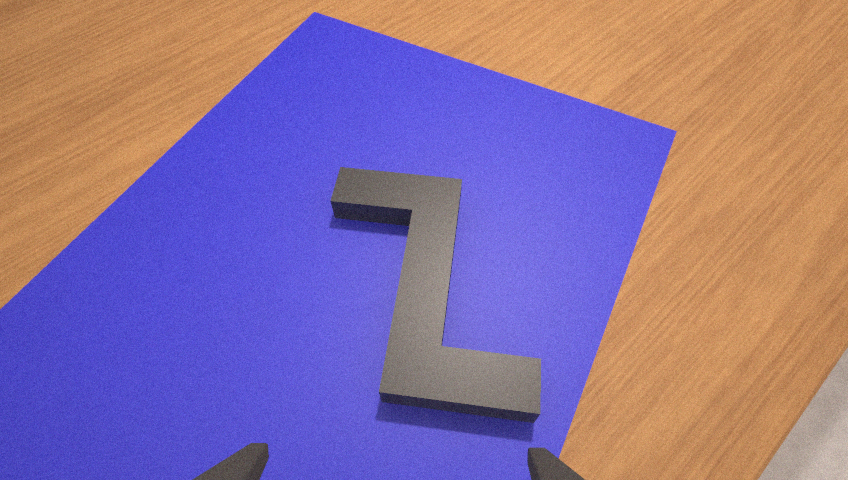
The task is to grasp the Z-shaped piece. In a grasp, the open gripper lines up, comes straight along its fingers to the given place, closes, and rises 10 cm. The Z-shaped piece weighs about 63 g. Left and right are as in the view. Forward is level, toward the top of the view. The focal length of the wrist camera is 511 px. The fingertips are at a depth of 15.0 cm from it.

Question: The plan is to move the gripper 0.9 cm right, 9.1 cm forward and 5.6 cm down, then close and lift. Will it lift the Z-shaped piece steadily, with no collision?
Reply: Yes

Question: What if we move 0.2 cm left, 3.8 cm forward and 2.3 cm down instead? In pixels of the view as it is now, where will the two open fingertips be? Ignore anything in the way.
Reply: (296, 354) and (501, 357)

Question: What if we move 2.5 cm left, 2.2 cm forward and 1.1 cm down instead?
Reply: (212, 386) and (438, 389)

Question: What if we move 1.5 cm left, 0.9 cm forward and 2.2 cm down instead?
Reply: (245, 434) and (469, 438)
